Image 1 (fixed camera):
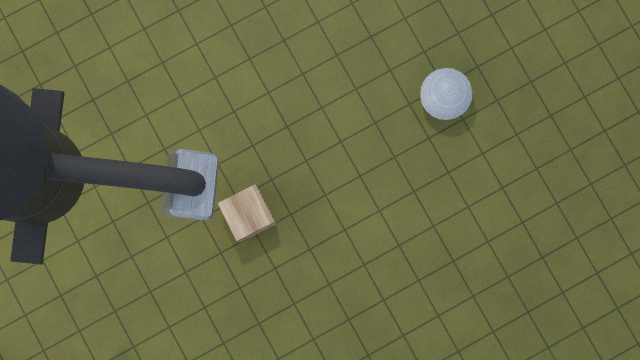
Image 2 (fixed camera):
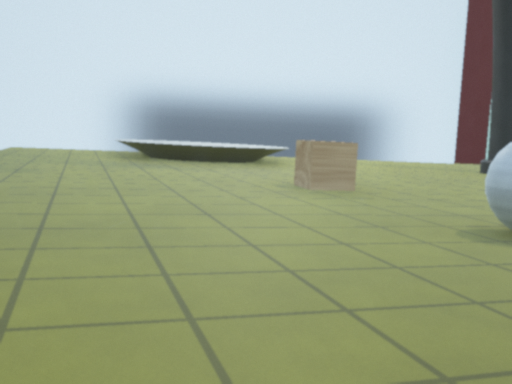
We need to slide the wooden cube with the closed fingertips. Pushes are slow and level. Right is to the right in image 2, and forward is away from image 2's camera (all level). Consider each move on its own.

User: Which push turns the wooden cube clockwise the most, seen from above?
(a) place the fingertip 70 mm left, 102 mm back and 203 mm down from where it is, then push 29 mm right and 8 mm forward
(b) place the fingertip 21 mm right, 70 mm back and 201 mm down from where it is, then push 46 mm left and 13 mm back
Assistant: (a)
